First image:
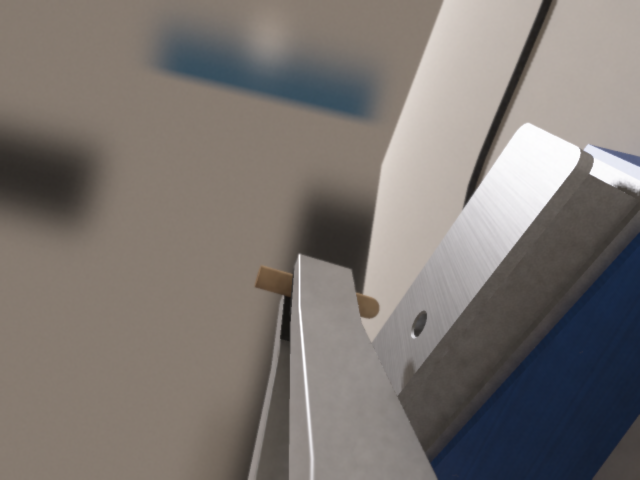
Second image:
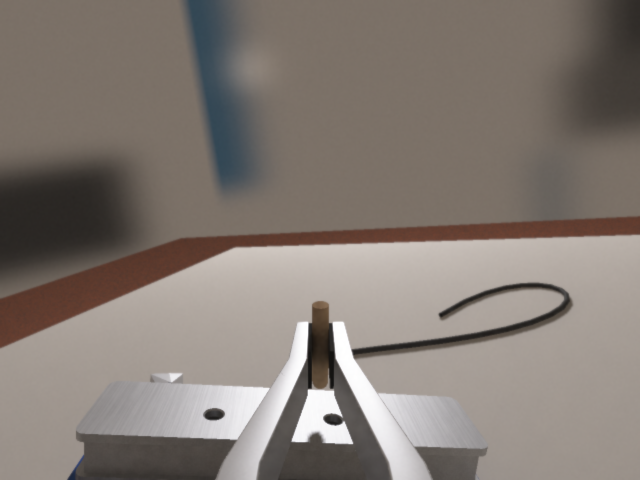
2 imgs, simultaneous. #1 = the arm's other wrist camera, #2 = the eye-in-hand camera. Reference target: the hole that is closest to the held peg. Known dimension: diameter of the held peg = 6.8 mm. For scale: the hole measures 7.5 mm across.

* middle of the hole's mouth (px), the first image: [418, 324]
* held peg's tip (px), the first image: [378, 310]
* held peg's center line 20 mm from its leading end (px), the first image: [317, 293]
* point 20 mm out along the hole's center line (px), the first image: [358, 295]
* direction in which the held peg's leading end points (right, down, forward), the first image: [0.94, 0.29, 0.17]
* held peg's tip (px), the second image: [320, 387]
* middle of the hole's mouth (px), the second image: [333, 419]
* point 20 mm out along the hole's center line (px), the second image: [338, 374]
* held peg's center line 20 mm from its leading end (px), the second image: [320, 346]
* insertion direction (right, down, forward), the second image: [-0.10, 0.98, 0.17]
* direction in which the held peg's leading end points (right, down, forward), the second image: [0.00, 0.95, 0.30]
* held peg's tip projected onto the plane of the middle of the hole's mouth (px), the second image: [317, 408]
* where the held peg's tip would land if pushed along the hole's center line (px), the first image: [406, 323]
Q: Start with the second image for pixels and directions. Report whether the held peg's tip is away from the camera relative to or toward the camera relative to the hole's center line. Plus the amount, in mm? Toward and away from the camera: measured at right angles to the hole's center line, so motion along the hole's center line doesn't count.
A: away, 7 mm
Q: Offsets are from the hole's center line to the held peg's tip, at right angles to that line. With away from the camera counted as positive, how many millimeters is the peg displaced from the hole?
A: 7 mm
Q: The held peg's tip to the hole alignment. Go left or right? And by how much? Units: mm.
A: right, 7 mm
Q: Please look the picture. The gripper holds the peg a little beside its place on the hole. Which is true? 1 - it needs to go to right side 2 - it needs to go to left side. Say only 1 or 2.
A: 1
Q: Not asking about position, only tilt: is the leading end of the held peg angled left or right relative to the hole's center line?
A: right
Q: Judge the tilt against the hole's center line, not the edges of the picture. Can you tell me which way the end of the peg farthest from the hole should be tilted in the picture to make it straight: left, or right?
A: Right
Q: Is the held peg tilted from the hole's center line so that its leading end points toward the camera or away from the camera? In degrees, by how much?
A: away, 8°
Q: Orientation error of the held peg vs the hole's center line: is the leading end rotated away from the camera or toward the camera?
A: away
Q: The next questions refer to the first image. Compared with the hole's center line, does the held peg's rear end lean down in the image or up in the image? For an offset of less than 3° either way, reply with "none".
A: down
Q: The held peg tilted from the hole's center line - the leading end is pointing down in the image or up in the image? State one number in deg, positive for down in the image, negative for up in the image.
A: -9
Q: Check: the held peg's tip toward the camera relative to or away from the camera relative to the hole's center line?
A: away
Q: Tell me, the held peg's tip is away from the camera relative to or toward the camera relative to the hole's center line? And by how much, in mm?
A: away, 9 mm
